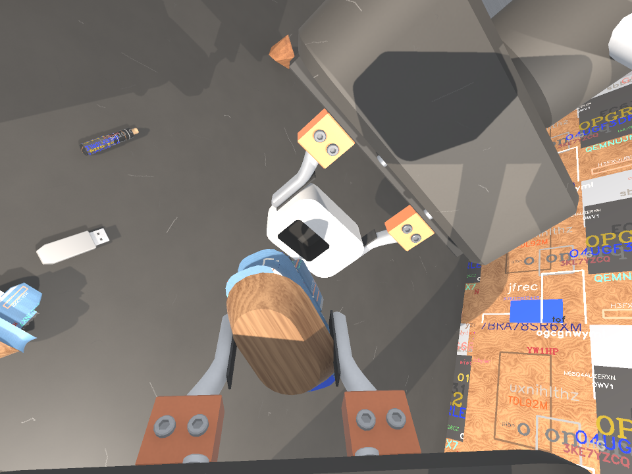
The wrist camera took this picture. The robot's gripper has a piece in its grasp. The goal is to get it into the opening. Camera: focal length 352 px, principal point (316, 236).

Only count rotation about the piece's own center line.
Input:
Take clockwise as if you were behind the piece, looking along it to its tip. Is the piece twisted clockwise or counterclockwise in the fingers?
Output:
Counterclockwise
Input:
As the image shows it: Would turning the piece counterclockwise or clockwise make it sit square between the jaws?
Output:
Clockwise
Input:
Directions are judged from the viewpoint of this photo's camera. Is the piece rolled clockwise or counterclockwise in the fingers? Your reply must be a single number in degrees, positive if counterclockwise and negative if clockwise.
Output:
+29
